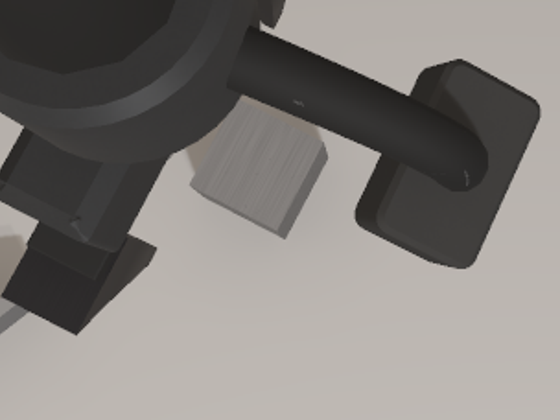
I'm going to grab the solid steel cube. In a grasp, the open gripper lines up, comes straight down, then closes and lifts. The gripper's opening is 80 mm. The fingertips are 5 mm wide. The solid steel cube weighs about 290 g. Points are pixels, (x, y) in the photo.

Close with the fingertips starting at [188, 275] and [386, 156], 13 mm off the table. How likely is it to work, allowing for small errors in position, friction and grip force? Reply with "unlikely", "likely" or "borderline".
unlikely
